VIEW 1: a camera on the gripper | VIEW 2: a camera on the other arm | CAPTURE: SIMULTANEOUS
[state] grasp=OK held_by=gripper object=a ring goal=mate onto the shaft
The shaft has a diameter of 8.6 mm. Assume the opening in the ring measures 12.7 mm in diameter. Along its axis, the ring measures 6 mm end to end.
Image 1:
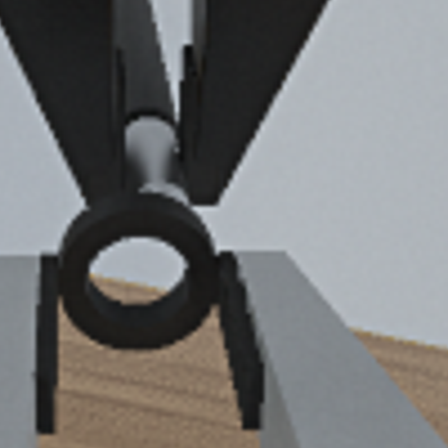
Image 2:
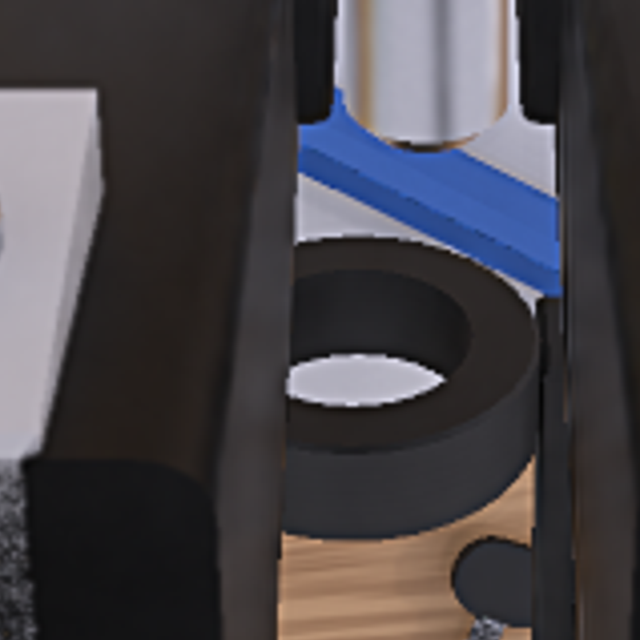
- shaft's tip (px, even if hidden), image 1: [159, 215]
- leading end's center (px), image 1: [136, 260]
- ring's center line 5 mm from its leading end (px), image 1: [138, 280]
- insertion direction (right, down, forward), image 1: [-0.01, -0.39, 0.92]
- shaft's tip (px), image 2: [426, 125]
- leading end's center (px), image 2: [355, 334]
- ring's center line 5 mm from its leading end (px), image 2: [355, 411]
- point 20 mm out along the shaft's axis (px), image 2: [426, 441]
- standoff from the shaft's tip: 0.013 m
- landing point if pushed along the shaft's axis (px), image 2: [352, 127]
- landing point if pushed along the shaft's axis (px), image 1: [131, 214]

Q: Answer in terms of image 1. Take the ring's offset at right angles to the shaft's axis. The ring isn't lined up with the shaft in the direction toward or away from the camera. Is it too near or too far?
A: Too near

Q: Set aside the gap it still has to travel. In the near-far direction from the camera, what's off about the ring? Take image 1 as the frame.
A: It's too near the camera.
